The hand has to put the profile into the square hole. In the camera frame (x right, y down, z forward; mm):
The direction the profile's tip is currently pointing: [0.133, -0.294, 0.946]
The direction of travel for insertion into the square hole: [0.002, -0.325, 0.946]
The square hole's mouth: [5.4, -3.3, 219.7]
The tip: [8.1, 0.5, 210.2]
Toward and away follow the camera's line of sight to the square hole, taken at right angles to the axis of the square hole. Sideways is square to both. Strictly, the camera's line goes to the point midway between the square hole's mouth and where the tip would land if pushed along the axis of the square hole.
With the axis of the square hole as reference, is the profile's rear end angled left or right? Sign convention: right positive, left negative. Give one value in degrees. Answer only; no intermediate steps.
-7

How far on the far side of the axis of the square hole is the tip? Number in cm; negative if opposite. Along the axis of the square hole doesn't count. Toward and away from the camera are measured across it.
0.07

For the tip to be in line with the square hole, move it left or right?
Left

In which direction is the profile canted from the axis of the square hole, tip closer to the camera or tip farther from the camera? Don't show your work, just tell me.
Farther
